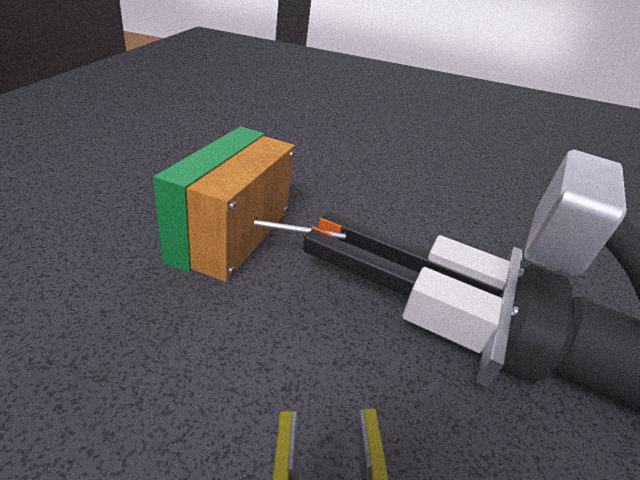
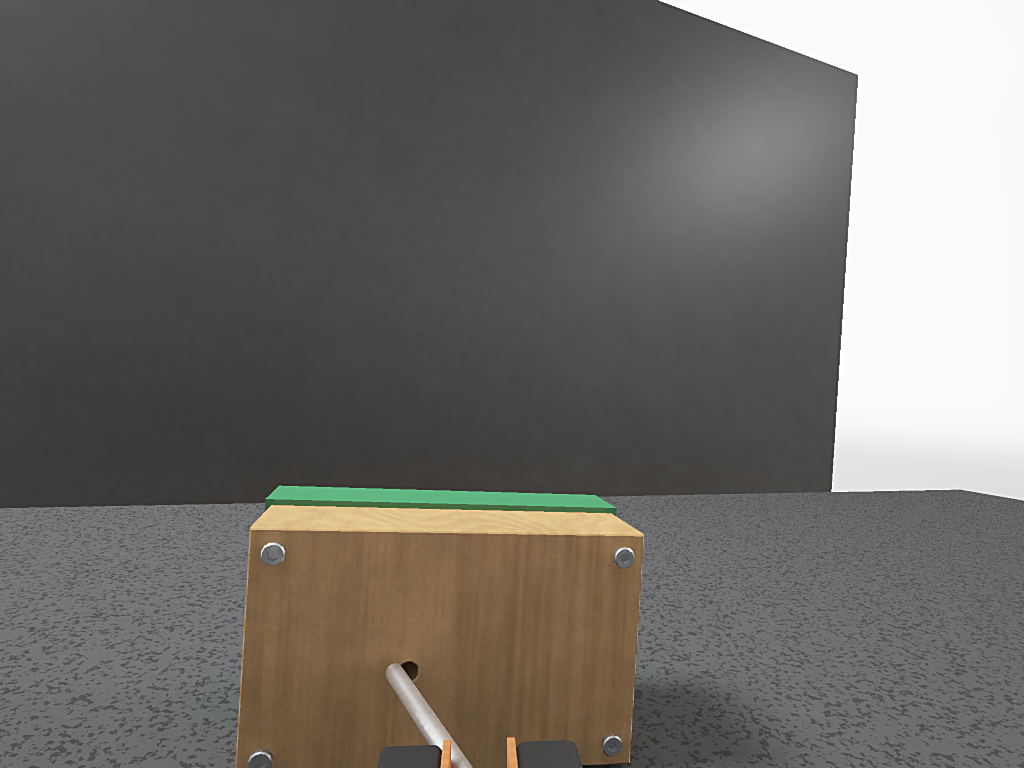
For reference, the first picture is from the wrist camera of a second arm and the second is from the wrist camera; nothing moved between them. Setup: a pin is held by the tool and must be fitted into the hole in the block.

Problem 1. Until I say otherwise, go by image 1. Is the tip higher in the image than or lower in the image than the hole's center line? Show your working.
Tip at (254, 222), hole at (255, 220)
Gap along the axis ≈ 0.8 mm
Pushed straight in, it lands at (253, 222)
Its miss has a component of 2.4 px toward the bottom of the picture
Scale that way ≈ 1.54 px/mm
Offset = 2.4 / 1.54 = 1.6 mm
So: lower
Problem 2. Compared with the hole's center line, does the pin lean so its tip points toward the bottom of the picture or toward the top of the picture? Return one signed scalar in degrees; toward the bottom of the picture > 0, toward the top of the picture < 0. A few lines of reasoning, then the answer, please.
Tip at (254, 222)
50 mm back along its center line: (330, 234)
If it were straight, that would be at (326, 246)
The difference has a component of 13.3 px toward the top of the picture
At about 1.57 px/mm, that's 13.3 / 1.57 = 8.5 mm
Its back end leans asin(8.5 / 50) = 10° that way, so its tip points toward the bottom of the picture
So: 10
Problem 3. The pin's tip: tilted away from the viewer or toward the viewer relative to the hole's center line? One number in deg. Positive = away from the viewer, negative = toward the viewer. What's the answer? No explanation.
-15
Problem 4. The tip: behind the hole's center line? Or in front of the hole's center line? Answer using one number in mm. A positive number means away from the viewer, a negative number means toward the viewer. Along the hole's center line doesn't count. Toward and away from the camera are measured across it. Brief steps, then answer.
Image 1: tip at (254, 222), hole at (255, 220)
Image 2: tip at (393, 671), hole at (408, 672)
Let g be the gap along the axis, d the offset away from image 1's camera, and s the offset downward in image 1
s ≈ 1.6 mm
In image 1 it looks -0.4 mm out along the axis: 0.94 g + 0.35 d = -0.4
In image 2 it looks -3.3 mm across the axis (right is positive): 0.73 d - 0.68 s = -3.3
Solving: g = 0.7 mm, d = -3.0 mm
So: -3.0
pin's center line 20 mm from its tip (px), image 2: (423, 716)
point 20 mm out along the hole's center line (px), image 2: (410, 718)
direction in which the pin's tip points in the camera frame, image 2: [-0.47, -0.05, 0.88]
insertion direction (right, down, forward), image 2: [-0.18, -0.01, 0.98]
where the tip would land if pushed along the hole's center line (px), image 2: (393, 670)
